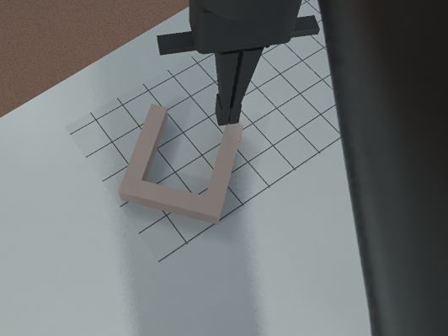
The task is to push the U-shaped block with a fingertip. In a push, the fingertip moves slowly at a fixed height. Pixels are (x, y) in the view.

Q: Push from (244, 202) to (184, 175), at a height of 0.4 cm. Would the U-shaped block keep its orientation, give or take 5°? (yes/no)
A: yes
